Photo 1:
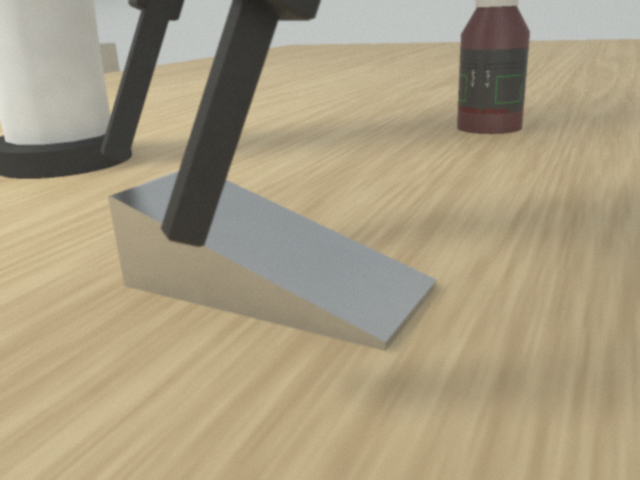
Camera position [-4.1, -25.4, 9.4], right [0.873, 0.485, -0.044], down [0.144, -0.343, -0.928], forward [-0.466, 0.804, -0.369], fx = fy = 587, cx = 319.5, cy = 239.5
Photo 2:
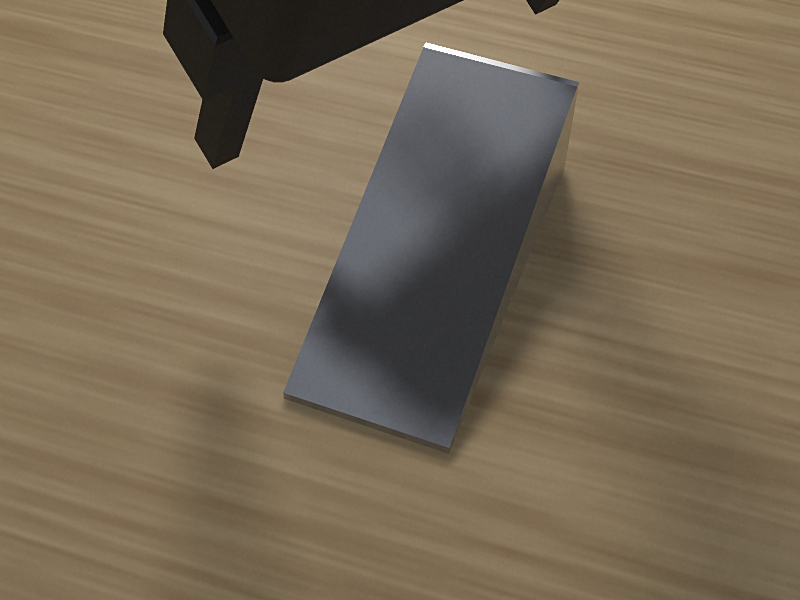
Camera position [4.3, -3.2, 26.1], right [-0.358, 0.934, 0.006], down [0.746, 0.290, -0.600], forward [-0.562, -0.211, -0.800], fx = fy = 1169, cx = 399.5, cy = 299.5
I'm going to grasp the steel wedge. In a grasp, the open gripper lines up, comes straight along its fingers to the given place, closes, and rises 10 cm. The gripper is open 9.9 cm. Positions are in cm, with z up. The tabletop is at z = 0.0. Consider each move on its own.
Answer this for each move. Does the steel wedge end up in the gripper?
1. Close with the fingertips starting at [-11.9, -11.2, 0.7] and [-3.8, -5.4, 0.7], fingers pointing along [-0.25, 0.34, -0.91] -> No.
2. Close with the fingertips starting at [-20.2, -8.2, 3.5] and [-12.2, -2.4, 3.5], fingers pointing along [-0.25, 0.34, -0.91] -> No.
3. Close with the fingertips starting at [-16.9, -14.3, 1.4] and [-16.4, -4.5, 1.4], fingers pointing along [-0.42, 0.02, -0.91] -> Yes.
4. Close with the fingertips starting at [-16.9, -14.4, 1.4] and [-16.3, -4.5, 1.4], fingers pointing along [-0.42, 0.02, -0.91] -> Yes.
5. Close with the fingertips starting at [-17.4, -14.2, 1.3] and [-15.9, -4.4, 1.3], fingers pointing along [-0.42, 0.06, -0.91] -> Yes.
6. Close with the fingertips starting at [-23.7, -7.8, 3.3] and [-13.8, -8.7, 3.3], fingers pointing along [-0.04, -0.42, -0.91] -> No.
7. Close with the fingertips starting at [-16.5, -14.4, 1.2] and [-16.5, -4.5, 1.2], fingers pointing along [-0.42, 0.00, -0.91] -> Yes.
